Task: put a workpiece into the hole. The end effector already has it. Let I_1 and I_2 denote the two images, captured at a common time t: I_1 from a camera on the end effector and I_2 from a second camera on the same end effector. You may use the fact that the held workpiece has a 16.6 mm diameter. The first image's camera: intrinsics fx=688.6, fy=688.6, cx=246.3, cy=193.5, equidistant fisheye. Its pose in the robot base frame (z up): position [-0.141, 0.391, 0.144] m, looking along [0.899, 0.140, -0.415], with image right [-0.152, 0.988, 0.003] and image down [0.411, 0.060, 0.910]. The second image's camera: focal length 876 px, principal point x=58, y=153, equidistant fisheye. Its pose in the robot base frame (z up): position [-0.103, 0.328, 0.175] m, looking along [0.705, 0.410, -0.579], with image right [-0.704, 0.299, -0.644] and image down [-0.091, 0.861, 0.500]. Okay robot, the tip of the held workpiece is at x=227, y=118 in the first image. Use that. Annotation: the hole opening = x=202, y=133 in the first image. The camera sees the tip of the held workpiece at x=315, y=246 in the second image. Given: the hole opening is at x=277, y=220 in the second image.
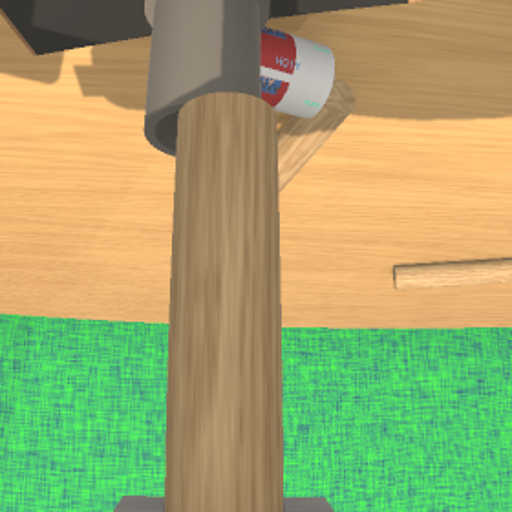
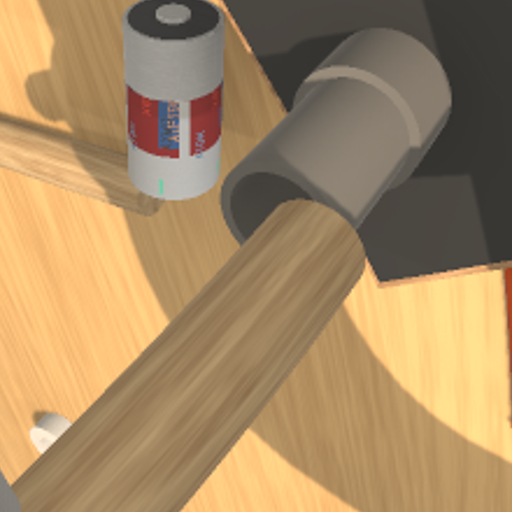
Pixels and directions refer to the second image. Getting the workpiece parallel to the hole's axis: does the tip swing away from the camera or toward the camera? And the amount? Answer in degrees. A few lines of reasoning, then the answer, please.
If it were straight, the workpiece would be seen about 47° from end-on
It's seen about 47° from end-on
Its back end leans 47 - 47 = 0°
=> 0 deg
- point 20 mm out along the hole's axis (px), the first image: x=199, y=241
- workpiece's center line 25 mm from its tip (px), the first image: x=225, y=260
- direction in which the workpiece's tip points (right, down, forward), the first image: [0.00, -0.91, 0.42]
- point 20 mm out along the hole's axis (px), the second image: x=205, y=301
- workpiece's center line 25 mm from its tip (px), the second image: x=226, y=354
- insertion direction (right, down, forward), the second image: [0.64, -0.50, 0.58]
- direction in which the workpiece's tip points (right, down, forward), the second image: [0.64, -0.50, 0.58]
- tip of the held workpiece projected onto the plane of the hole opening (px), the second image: x=316, y=245
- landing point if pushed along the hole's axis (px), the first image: x=227, y=118
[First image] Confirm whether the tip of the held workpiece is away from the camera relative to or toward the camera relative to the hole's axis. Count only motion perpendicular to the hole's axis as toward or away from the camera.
toward
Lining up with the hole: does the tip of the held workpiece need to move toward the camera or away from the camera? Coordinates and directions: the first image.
away
